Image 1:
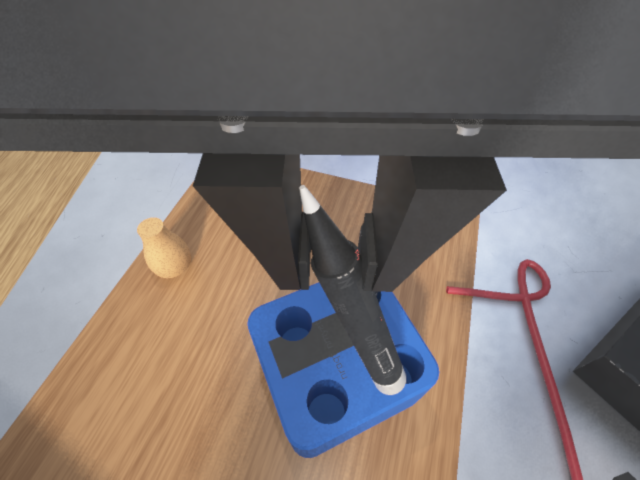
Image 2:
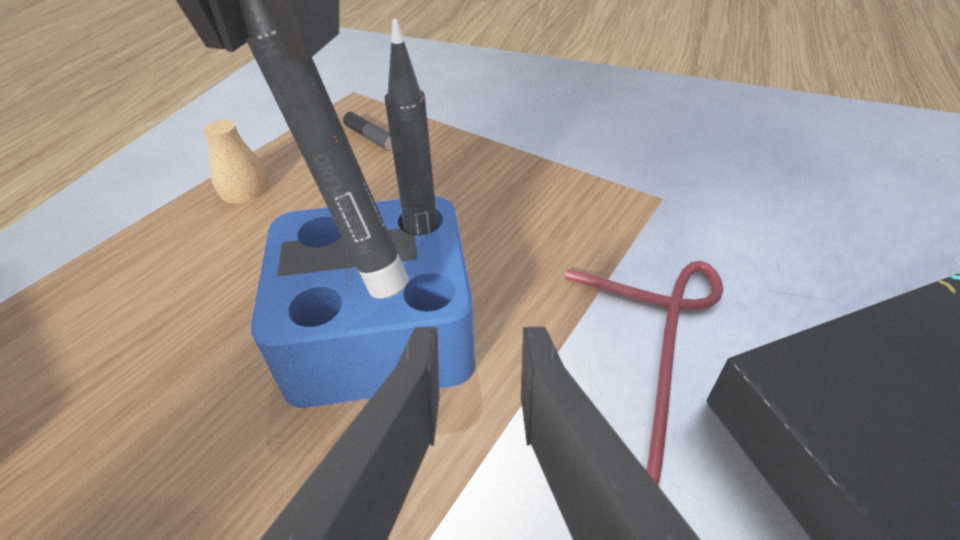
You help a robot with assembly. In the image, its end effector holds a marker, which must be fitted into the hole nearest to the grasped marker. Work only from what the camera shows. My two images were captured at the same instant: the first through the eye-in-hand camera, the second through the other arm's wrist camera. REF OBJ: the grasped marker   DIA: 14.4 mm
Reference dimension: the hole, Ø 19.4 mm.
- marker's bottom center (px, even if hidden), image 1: (390, 379)
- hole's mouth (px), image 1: (404, 363)
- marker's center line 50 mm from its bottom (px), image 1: (364, 323)
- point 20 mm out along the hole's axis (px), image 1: (413, 349)
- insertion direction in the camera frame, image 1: [0.00, 0.58, 0.81]
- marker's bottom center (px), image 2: (390, 287)
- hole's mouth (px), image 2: (429, 291)
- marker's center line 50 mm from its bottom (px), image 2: (329, 157)
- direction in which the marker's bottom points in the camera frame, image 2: [0.28, 0.81, 0.51]
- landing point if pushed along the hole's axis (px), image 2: (394, 307)
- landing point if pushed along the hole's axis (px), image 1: (386, 385)

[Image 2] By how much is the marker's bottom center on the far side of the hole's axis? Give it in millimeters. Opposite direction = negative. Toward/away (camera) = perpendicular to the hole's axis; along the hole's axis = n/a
-4.6

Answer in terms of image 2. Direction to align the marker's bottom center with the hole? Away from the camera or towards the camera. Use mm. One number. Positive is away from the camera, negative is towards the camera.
4.6

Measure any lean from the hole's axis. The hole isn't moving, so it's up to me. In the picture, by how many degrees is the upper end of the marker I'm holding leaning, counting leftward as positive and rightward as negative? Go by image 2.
12°

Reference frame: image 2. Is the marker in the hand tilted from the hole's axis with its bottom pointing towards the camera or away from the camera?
towards

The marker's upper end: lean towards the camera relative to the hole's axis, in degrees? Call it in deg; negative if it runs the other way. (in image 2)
-16

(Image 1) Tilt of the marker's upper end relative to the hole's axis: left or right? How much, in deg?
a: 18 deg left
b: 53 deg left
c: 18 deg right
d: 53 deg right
a

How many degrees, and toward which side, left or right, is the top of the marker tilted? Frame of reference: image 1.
18 degrees, left

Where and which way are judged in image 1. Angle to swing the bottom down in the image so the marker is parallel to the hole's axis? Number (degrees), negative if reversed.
-8

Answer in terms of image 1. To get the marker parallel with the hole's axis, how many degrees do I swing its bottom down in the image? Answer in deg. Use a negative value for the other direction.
-8
